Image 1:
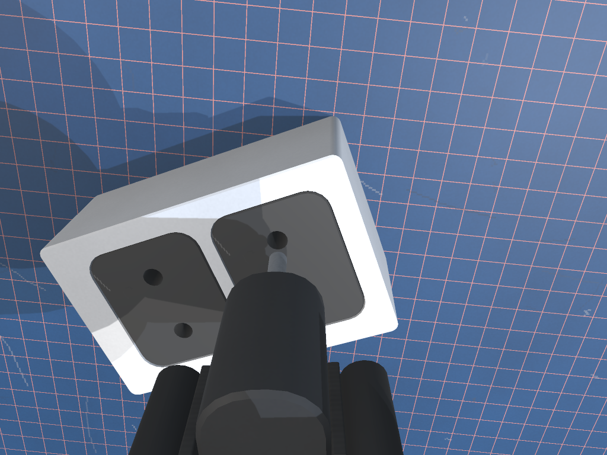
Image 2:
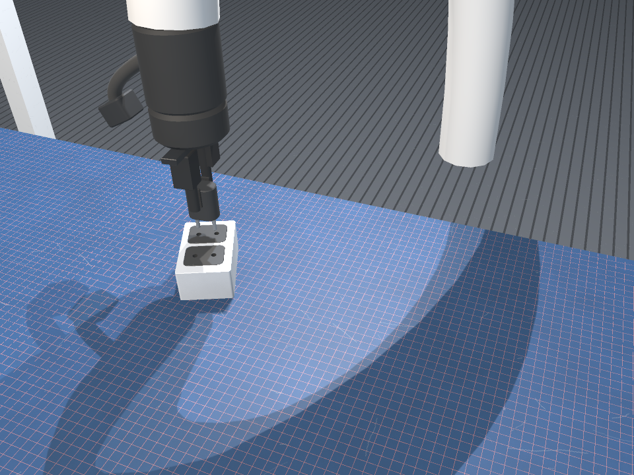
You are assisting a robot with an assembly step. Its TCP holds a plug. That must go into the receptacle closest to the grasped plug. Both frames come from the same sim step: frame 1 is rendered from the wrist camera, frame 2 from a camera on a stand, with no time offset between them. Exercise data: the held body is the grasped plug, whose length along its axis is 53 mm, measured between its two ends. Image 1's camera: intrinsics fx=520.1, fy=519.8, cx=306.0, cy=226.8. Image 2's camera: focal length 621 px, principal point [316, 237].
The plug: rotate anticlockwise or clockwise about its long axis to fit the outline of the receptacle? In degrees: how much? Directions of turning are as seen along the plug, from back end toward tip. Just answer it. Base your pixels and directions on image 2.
Anticlockwise, 17.9°
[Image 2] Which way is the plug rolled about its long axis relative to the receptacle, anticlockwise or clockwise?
Clockwise
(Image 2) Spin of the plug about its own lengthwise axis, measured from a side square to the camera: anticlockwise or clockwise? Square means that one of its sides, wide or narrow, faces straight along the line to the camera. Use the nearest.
Clockwise
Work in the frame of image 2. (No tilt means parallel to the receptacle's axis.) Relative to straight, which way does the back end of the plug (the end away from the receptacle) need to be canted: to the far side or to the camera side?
Camera side
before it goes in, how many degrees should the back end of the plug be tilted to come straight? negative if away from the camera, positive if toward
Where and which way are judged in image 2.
+2.6°
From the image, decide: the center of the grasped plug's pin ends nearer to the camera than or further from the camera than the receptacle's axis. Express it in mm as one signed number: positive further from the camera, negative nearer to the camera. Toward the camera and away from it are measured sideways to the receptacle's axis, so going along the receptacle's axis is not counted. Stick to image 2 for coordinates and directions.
-2.1
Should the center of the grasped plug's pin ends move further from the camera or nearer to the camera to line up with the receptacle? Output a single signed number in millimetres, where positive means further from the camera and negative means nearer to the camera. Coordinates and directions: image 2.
+2.1
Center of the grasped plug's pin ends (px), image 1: [280, 291]
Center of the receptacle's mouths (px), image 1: [290, 270]
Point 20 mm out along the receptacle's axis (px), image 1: [283, 314]
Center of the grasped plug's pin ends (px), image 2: [206, 228]
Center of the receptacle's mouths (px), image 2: [207, 233]
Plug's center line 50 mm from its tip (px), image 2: [200, 187]
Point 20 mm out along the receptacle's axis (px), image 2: [205, 218]
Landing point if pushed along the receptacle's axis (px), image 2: [207, 235]
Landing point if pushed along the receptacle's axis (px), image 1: [283, 272]
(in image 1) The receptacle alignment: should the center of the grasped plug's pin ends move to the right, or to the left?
Right
